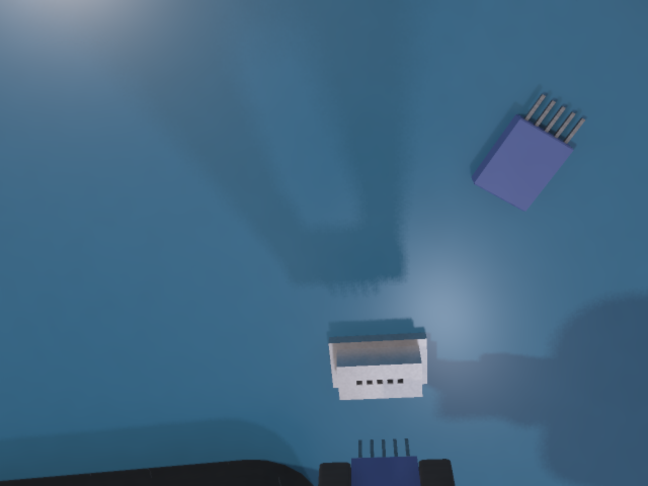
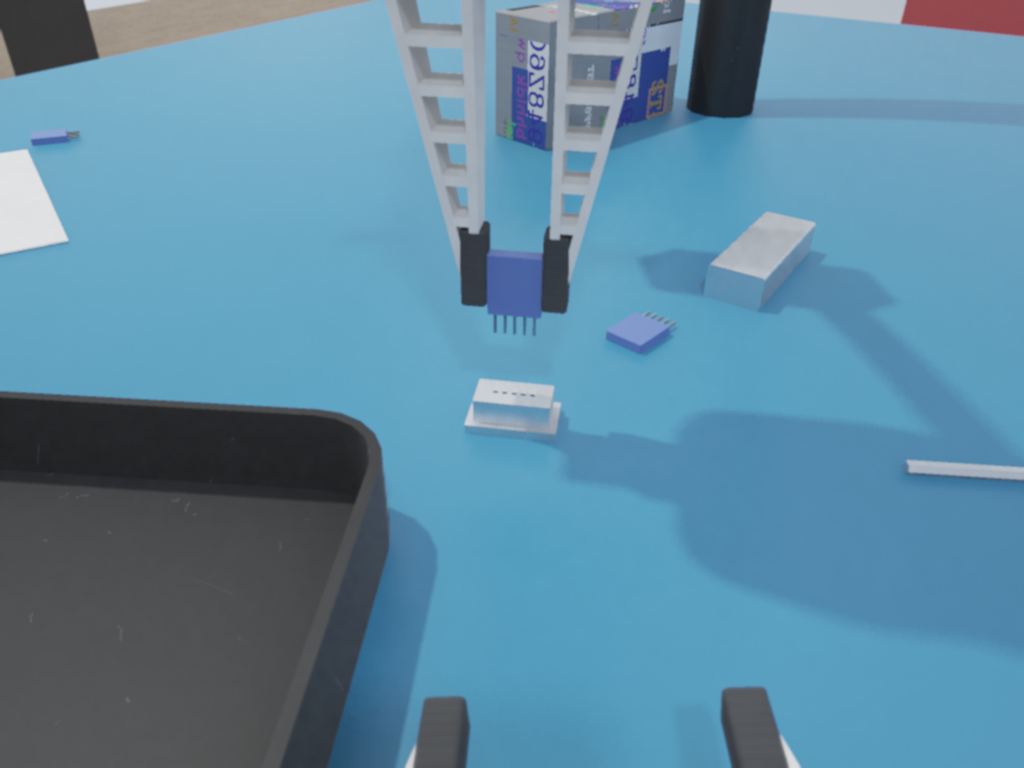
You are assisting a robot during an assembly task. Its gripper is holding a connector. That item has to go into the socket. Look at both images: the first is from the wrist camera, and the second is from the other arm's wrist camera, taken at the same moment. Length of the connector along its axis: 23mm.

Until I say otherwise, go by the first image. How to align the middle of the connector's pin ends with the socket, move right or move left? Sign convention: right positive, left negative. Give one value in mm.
+0.1
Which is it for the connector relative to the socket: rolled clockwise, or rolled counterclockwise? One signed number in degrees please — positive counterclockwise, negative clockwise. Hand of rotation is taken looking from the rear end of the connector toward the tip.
0
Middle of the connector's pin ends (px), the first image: (383, 440)
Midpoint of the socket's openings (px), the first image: (379, 382)
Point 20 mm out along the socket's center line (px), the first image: (383, 444)
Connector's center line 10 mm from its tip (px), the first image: (385, 478)
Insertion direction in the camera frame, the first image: [0.04, -0.46, 0.89]
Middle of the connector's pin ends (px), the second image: (514, 333)
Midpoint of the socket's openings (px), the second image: (514, 393)
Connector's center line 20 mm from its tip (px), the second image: (515, 263)
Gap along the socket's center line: 18.8 mm
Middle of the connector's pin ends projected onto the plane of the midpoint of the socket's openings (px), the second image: (513, 393)
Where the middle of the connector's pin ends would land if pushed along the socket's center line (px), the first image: (379, 382)
